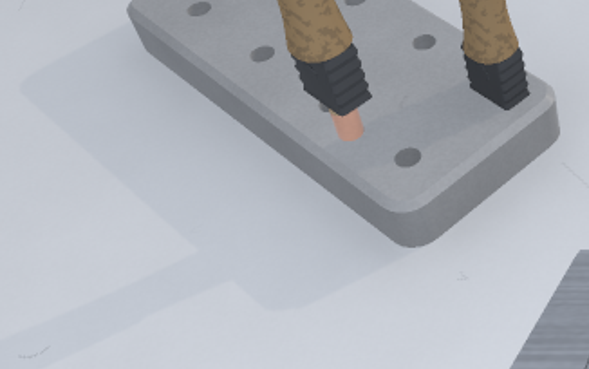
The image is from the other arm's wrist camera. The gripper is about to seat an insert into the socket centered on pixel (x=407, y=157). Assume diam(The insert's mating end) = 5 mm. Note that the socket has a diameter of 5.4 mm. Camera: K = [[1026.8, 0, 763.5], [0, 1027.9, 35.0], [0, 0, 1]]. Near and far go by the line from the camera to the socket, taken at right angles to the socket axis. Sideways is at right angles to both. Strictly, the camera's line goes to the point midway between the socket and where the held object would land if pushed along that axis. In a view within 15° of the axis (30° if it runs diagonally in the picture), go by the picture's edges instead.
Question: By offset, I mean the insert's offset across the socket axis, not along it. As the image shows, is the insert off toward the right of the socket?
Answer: No
